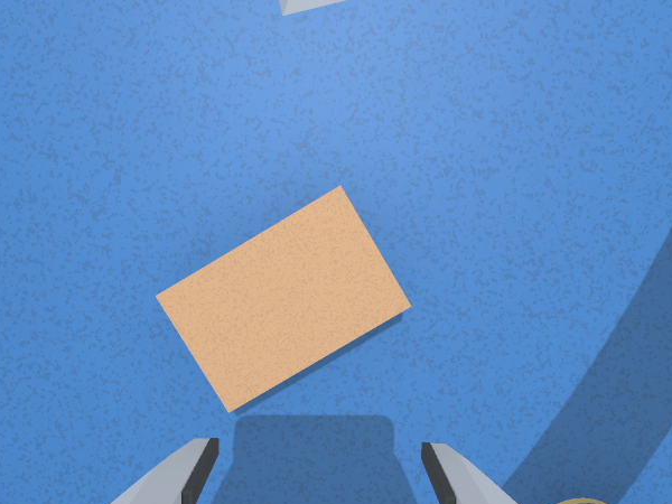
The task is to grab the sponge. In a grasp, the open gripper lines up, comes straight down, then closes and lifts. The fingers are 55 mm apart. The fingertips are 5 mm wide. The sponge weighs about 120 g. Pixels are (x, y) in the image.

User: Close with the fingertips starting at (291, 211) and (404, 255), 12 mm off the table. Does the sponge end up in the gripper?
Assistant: No.
